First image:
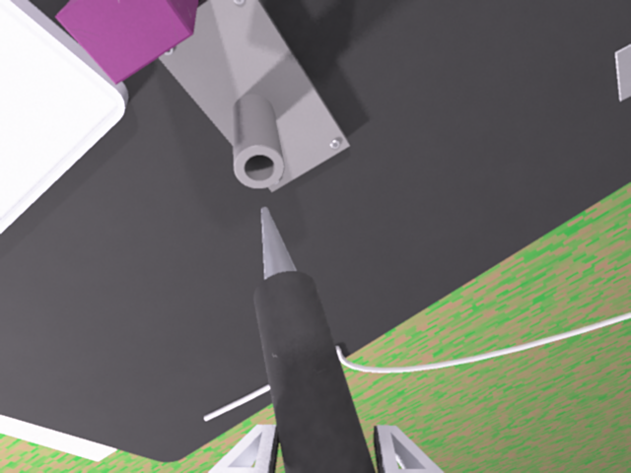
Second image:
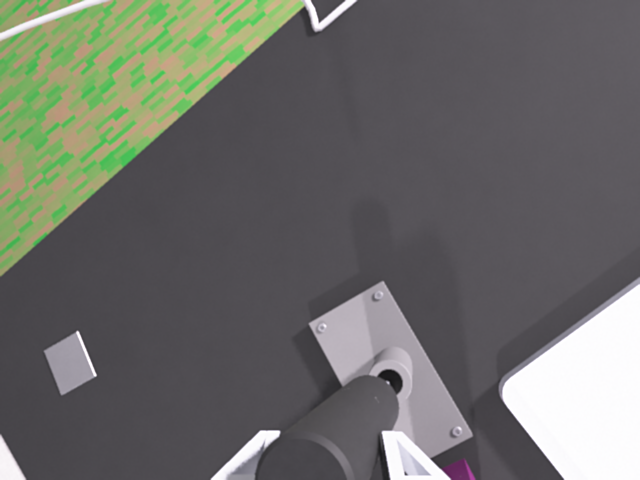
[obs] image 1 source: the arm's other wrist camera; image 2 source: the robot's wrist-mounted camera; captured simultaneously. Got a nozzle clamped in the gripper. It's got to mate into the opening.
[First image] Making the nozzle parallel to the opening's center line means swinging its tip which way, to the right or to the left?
Right
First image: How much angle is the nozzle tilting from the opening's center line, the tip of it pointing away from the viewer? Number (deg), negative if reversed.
-1.8
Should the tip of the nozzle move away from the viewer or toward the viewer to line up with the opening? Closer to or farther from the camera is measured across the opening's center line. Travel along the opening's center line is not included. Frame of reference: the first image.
Toward
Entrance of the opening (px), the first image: [259, 168]
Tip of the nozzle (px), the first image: [264, 209]
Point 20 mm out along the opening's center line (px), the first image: [263, 198]
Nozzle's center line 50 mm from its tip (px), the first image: [292, 323]
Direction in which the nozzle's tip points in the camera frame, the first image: [-0.23, -0.65, 0.73]
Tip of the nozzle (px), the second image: [386, 384]
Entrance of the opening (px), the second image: [389, 382]
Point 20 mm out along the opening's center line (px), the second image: [386, 393]
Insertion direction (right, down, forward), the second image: [0.19, 0.11, 0.98]
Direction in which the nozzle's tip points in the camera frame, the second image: [0.26, 0.14, 0.95]
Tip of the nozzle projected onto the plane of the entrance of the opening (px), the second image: [389, 374]
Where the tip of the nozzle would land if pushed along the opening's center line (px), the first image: [260, 175]
